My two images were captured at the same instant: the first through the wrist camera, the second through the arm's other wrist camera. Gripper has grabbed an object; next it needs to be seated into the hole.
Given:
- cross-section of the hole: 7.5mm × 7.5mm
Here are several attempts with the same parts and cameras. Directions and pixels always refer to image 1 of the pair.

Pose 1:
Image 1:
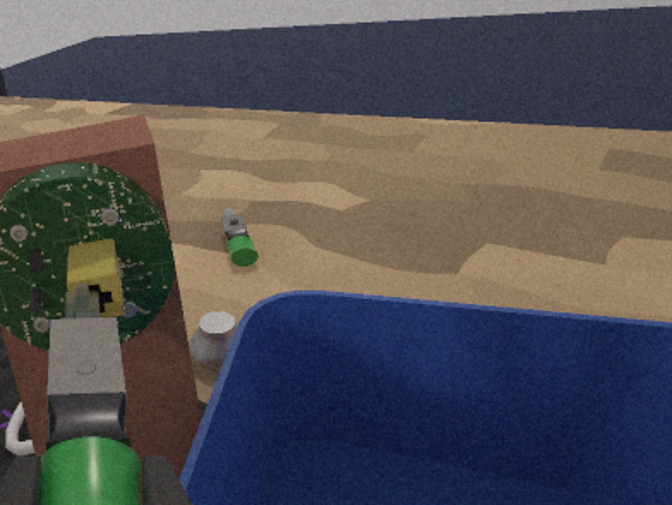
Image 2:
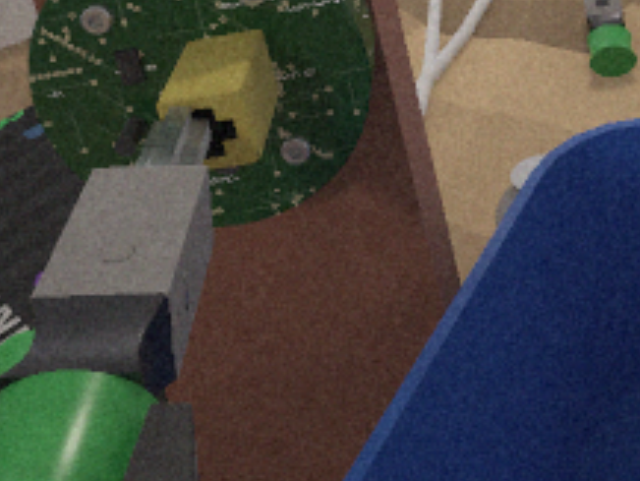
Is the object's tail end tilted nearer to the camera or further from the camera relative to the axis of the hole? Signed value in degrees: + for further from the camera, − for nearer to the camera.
1
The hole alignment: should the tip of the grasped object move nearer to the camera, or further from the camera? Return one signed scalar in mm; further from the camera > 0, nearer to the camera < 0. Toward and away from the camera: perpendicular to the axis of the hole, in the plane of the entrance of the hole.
1.1
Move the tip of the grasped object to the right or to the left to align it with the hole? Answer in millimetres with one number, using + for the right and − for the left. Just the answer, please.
3.1
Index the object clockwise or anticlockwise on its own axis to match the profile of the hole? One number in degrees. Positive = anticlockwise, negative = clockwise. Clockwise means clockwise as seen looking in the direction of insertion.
11
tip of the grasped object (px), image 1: (82, 296)
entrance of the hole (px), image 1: (95, 299)
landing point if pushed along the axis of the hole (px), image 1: (82, 295)

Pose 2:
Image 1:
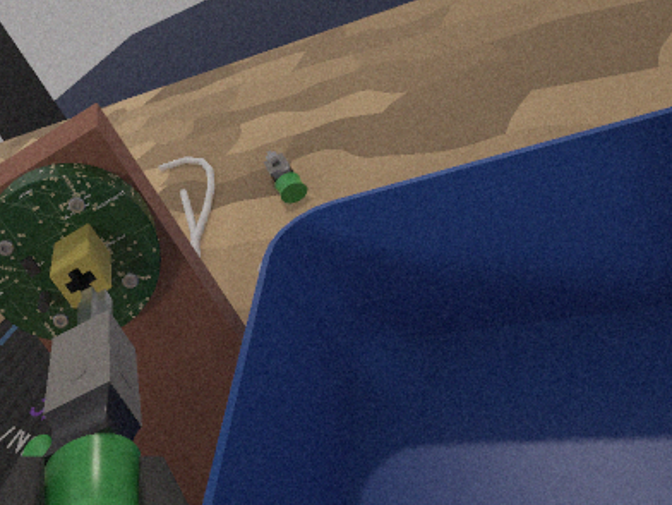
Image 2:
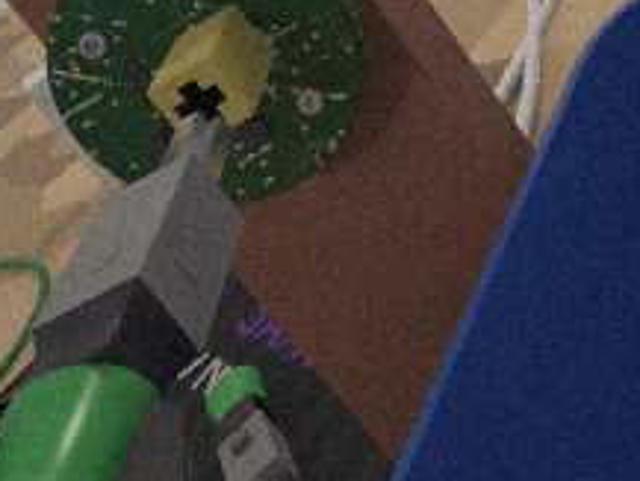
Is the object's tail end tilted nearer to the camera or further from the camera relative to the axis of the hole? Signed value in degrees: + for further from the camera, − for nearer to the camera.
0
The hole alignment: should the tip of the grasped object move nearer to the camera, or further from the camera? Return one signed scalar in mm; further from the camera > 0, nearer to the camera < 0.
2.2
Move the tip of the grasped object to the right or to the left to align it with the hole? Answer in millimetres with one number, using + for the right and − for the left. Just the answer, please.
-3.5
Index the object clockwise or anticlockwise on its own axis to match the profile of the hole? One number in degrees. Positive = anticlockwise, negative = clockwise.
2
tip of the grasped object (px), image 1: (95, 300)
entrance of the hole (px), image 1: (80, 282)
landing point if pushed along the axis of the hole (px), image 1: (95, 274)

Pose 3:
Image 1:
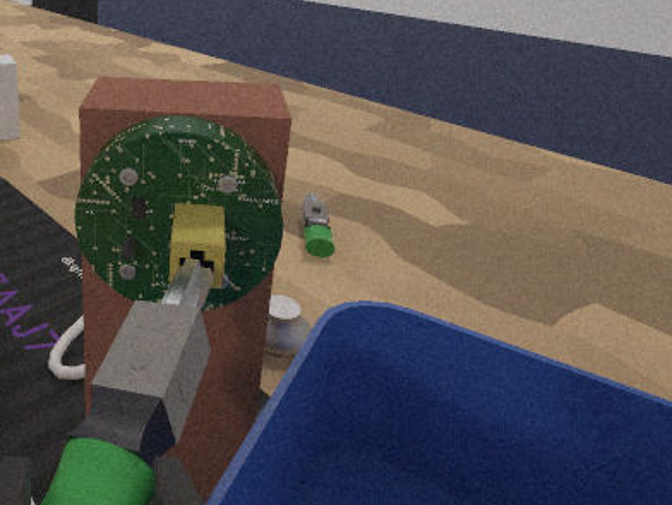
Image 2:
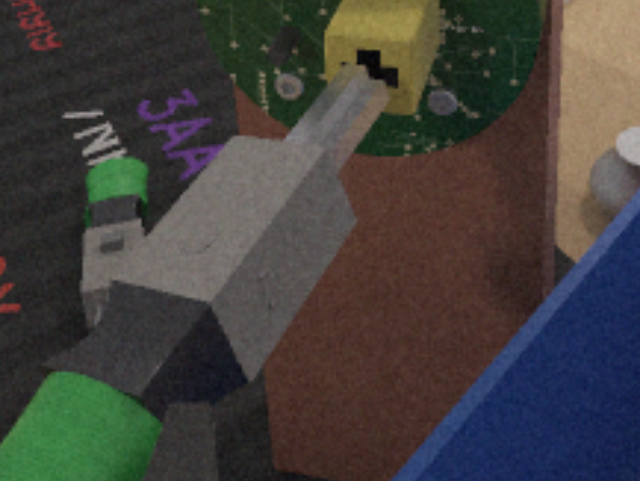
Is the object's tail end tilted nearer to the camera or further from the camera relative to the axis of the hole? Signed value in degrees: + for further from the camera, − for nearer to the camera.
8
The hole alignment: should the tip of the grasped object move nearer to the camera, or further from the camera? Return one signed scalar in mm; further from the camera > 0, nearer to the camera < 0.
0.1
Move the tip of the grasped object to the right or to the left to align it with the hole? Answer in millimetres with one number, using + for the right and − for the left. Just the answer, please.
0.0
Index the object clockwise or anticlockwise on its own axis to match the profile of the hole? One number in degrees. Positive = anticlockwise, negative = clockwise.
-14
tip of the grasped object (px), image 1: (196, 271)
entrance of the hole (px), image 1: (196, 265)
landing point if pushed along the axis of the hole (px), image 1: (196, 265)

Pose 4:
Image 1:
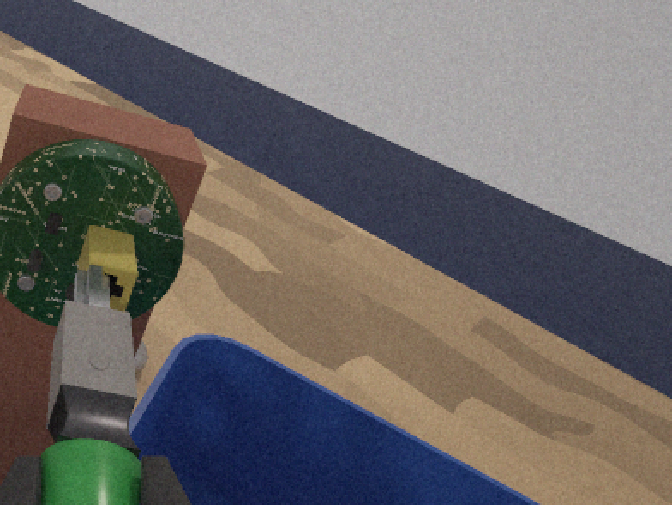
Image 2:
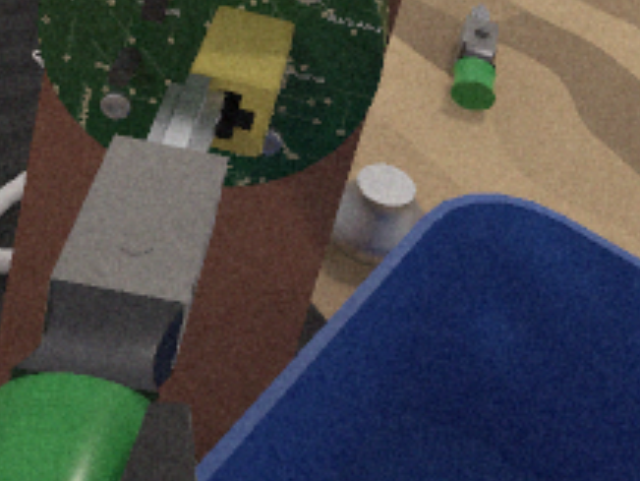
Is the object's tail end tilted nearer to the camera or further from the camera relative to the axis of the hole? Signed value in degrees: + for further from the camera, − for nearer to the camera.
4
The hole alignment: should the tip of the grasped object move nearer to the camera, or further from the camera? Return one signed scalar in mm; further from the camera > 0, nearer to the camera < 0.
3.3
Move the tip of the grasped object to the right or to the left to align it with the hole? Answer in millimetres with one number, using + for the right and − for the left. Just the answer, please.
3.4
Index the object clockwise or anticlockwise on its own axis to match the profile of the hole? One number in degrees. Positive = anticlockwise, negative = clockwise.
-1
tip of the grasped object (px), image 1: (91, 277)
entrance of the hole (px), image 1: (106, 288)
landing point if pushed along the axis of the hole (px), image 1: (91, 276)

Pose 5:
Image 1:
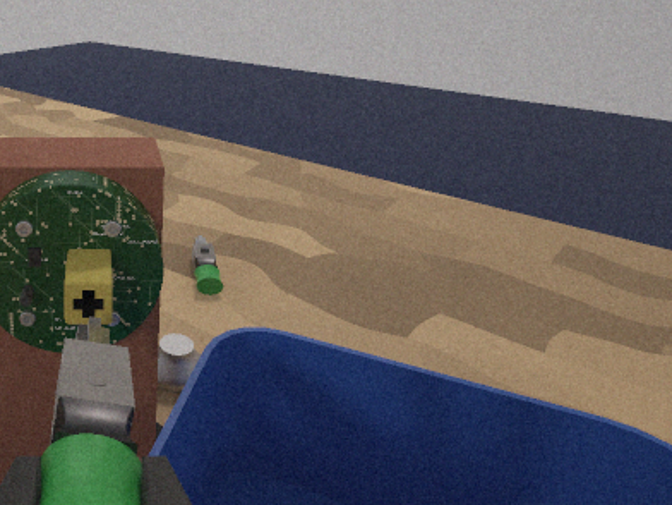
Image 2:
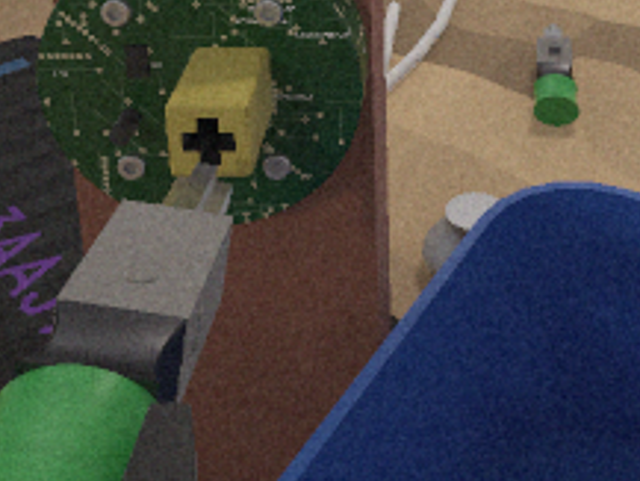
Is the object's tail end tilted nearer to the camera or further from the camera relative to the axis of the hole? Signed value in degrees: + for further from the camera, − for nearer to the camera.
-9
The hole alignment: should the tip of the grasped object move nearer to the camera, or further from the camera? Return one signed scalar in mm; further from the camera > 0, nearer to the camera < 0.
-2.3
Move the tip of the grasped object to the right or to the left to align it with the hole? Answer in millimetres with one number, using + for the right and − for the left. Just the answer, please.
-1.1
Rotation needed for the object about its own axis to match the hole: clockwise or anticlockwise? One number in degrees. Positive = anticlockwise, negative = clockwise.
9
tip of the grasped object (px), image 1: (92, 331)
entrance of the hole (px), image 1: (88, 304)
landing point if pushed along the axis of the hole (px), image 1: (92, 312)

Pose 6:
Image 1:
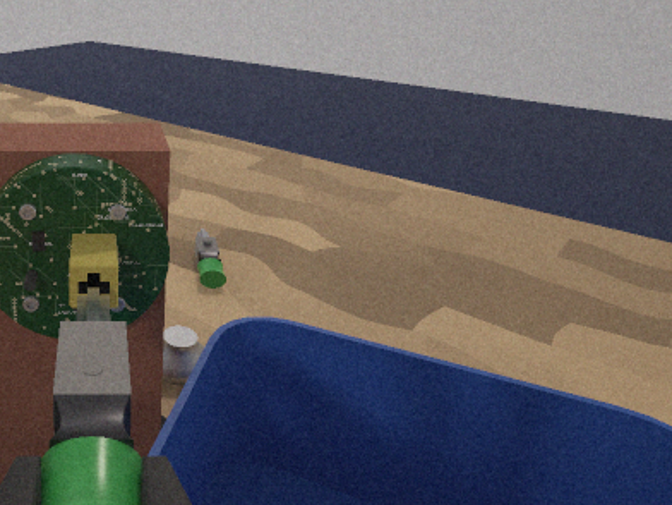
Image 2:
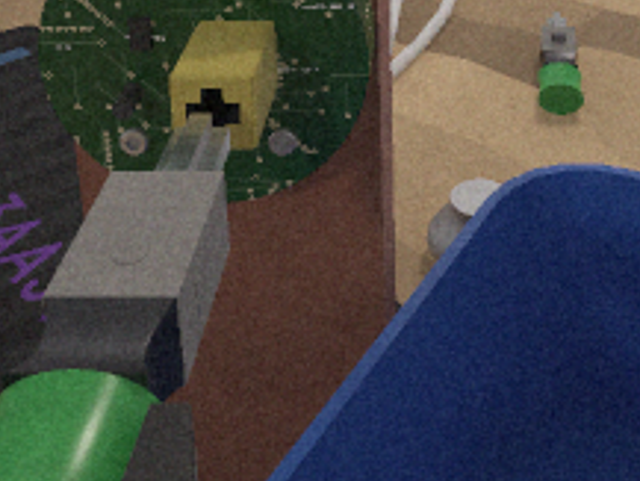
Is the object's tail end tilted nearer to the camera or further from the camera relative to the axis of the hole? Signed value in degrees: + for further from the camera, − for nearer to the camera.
0
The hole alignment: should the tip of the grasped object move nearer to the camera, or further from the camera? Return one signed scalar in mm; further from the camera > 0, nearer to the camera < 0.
0.0
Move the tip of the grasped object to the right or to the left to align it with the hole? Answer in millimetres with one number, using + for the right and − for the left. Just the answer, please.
0.0
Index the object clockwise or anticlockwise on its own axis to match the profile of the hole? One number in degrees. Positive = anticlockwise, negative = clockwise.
0
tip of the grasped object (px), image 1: (93, 300)
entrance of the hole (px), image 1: (93, 287)
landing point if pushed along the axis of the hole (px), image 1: (93, 287)
